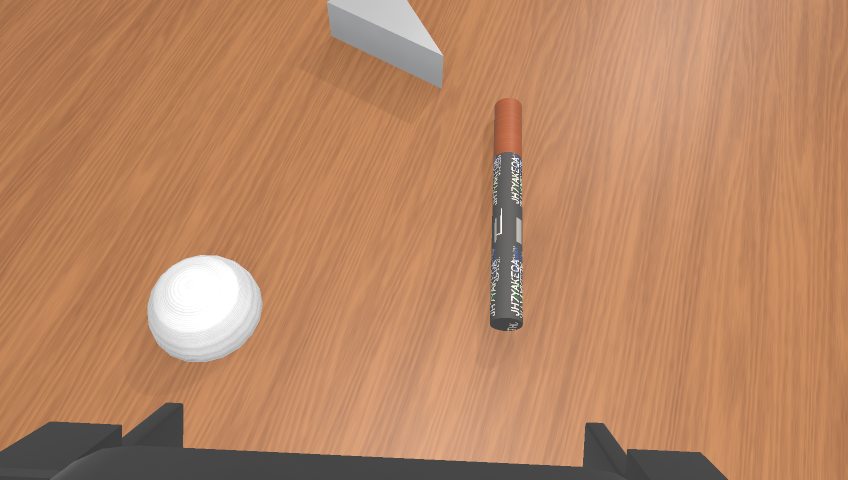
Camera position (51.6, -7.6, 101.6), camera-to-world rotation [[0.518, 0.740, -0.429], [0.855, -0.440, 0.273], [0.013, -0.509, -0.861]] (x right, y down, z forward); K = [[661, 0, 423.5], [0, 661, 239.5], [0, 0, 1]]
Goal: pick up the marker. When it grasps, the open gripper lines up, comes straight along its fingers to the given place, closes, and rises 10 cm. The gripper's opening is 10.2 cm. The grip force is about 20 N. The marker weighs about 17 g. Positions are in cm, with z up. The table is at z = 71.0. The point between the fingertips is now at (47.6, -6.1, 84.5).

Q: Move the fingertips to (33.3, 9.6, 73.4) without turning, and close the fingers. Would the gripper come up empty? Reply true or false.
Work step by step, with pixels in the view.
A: Open fingertips: (419, 114) and (602, 122)
Their height above the table: 2.4 cm
Way in: clear.
Between the pads: nothing. They close 0.5 cm short of it.
Answer: true
